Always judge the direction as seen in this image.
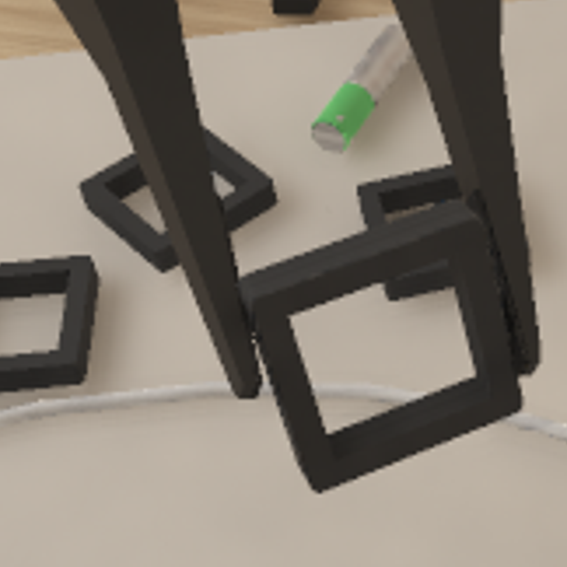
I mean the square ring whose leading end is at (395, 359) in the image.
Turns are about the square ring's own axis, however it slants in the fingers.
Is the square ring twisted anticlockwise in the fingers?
Yes

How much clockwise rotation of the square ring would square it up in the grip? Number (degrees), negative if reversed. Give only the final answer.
20
